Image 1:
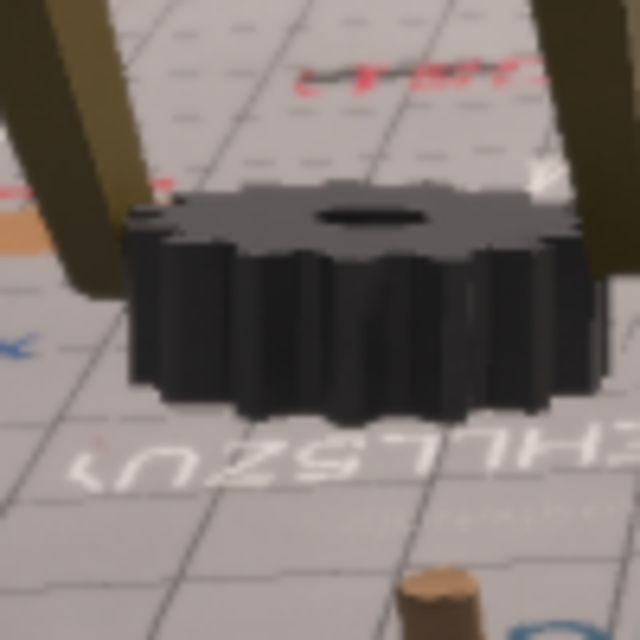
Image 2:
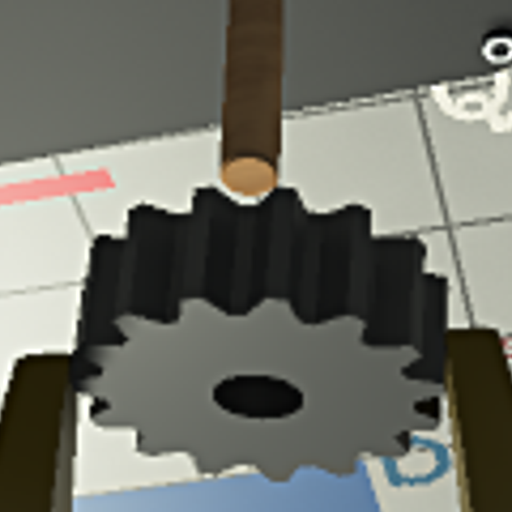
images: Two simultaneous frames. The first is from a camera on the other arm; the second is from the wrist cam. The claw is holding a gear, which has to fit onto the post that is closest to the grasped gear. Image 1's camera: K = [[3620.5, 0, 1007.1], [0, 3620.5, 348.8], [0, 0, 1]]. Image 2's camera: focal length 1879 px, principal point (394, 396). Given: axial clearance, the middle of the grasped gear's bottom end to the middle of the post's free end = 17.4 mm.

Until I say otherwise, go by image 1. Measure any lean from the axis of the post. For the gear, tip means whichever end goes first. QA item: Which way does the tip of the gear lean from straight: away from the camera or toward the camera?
The tip leans 8.4° toward the camera.

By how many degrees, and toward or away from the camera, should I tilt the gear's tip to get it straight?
8.4 degrees, away from the camera.

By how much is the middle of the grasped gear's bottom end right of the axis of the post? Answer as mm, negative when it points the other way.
-2.9

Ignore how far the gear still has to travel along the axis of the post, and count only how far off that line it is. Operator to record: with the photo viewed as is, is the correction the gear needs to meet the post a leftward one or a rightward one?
Rightward

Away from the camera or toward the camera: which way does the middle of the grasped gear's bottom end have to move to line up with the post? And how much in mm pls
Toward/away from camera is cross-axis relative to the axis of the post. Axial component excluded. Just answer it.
away, 0.9 mm

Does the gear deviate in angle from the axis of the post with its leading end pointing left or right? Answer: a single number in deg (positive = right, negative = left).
-7.2

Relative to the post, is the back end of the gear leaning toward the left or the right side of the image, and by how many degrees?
Toward the right side, 7.2 degrees
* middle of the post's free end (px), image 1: (436, 582)
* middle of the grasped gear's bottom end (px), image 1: (370, 374)
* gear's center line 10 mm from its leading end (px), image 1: (371, 237)
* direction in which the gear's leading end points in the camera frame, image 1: [-0.04, 0.98, 0.20]
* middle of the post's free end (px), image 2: (249, 177)
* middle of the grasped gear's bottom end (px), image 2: (267, 290)
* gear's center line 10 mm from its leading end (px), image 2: (259, 383)
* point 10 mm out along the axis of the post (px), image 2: (246, 248)
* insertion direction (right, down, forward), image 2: [-0.02, -0.77, 0.64]
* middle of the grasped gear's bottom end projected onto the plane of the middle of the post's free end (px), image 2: (271, 163)
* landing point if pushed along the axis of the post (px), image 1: (398, 592)
